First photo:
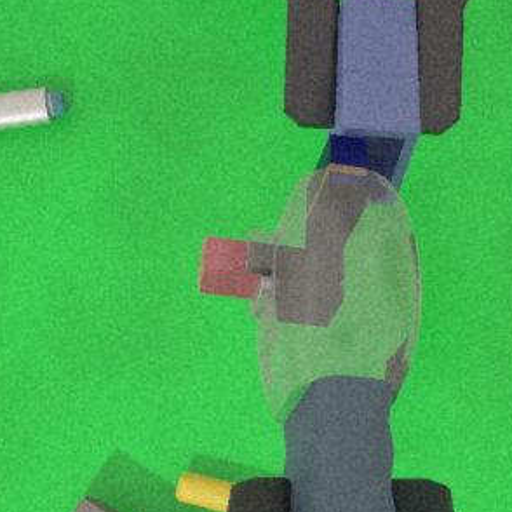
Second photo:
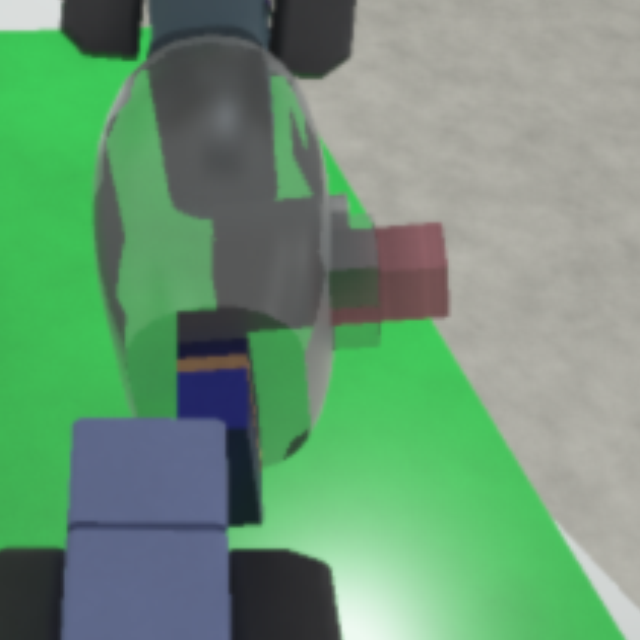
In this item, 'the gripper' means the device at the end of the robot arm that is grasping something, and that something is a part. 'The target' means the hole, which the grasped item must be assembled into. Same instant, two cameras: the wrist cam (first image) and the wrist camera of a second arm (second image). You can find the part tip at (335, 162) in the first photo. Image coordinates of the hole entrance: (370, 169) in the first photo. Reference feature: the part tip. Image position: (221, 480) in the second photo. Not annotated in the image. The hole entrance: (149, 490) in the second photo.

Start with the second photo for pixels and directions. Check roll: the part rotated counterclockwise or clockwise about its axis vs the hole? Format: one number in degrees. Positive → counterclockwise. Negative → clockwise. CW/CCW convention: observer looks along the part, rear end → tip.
-7

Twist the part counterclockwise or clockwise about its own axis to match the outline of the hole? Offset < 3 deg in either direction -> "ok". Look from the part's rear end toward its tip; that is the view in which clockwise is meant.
counterclockwise

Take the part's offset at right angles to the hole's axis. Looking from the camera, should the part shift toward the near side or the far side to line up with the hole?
Far side

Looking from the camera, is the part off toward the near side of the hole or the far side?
Near side
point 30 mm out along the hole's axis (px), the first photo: (373, 361)
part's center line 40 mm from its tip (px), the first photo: (334, 430)
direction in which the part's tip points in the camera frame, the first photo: [0.02, -0.93, 0.37]
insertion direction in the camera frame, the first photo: [0.02, -0.93, 0.37]
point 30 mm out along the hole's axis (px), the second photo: (153, 197)
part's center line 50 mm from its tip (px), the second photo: (212, 31)
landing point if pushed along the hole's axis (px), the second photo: (221, 482)
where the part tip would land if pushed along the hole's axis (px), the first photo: (335, 162)
